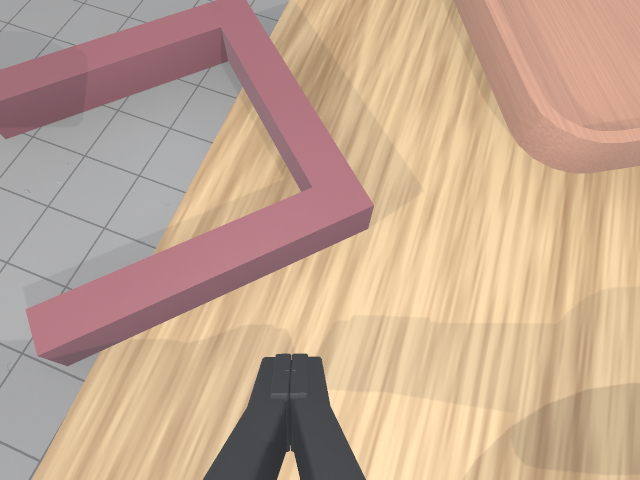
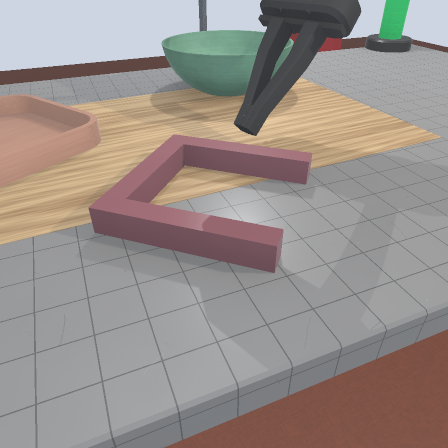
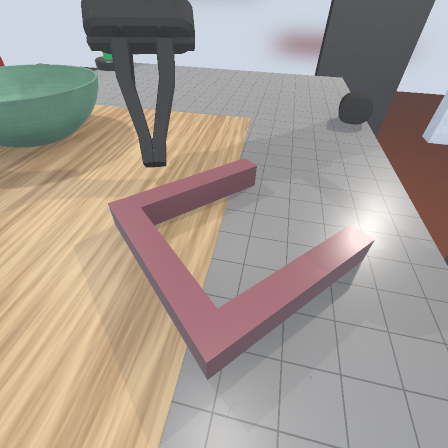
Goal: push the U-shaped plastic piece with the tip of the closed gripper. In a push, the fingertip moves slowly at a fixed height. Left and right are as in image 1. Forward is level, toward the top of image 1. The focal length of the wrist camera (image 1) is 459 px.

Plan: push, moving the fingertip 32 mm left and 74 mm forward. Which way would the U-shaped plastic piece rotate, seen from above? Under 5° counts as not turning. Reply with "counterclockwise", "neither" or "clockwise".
neither

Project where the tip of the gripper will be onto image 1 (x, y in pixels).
(220, 196)

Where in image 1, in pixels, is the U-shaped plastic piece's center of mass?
(199, 140)

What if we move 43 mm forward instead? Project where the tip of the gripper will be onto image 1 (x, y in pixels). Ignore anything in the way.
(295, 267)

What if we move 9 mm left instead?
(267, 379)

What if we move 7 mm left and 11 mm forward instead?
(273, 348)
